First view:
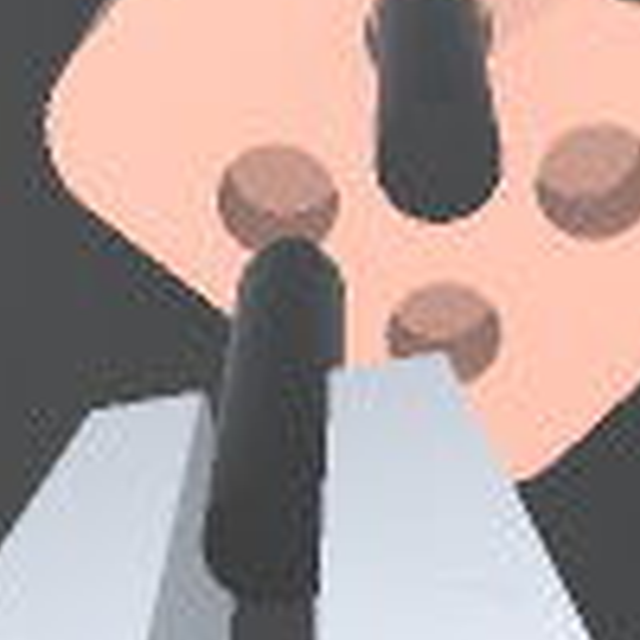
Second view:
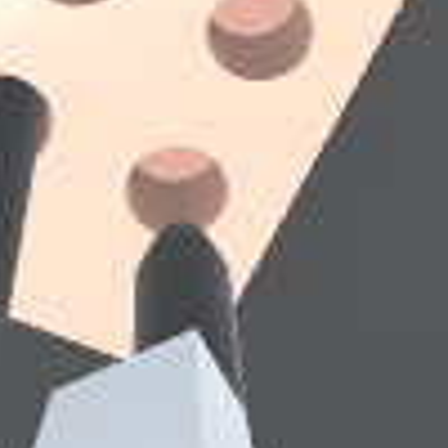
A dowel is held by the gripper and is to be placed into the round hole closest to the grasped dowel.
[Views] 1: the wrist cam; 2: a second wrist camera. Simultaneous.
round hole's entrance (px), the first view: (277, 202)
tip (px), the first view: (293, 266)
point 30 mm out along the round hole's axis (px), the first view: (252, 372)
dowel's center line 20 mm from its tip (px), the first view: (284, 392)
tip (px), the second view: (181, 247)
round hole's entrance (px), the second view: (176, 191)
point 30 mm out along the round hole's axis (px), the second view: (186, 433)
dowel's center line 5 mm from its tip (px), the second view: (183, 284)
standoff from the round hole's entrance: 11.4 mm
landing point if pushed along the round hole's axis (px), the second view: (178, 174)
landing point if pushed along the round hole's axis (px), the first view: (300, 210)
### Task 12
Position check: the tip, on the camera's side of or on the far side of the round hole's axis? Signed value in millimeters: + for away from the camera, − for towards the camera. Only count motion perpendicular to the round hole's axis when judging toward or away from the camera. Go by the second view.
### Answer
-1.9
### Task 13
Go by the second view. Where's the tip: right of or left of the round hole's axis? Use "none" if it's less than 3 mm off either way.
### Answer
none
